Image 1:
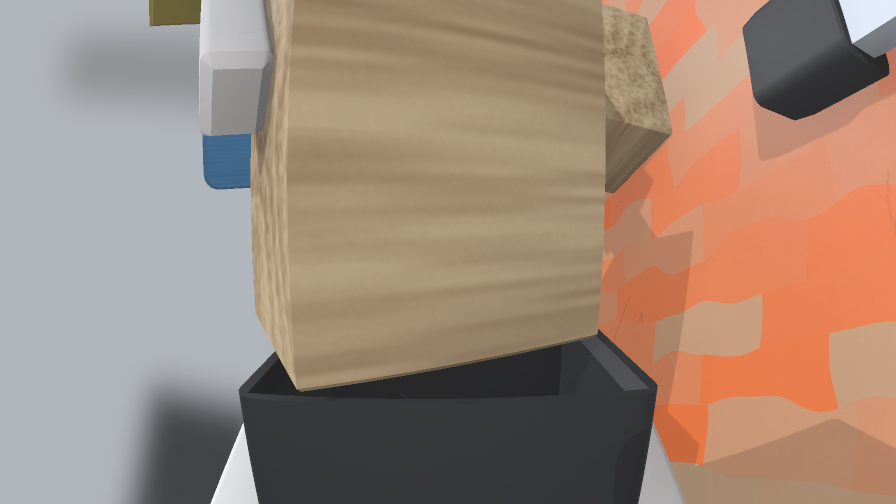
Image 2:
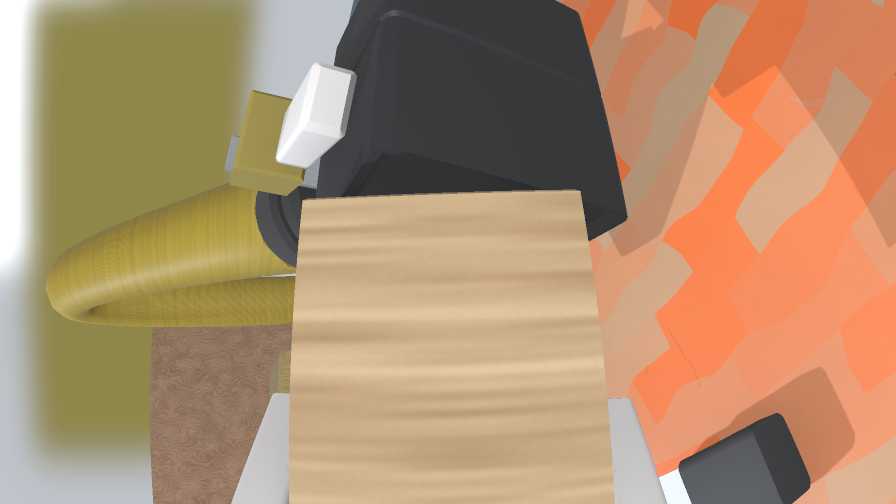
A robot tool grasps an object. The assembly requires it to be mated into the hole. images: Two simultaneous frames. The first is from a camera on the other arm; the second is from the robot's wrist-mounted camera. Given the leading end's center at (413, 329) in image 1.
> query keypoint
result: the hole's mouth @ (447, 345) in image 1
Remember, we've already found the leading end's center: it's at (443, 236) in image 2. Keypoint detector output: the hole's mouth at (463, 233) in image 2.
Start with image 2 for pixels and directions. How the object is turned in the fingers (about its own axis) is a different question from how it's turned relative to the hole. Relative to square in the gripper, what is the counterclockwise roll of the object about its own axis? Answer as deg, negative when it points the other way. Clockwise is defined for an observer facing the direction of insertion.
0.1
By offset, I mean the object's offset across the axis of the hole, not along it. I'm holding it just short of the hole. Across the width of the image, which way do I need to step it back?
To the right.
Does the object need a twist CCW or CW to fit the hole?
It needs a 28.1° twist CW.
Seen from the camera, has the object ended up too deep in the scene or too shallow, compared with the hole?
Too shallow
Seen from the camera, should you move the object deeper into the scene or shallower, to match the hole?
Deeper
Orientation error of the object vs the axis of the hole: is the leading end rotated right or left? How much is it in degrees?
0.7 degrees left
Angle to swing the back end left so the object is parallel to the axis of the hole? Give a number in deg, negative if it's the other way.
0.7
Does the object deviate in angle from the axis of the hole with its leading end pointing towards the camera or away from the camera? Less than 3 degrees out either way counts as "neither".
neither
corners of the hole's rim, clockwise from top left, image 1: (327, 314), (563, 312), (631, 384), (265, 388)
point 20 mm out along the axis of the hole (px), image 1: (446, 231)
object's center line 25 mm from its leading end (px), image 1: (413, 187)
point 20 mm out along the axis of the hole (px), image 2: (466, 320)
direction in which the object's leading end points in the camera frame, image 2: [-0.03, -0.92, 0.38]
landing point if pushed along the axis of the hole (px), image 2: (442, 226)
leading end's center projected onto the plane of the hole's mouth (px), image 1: (413, 342)
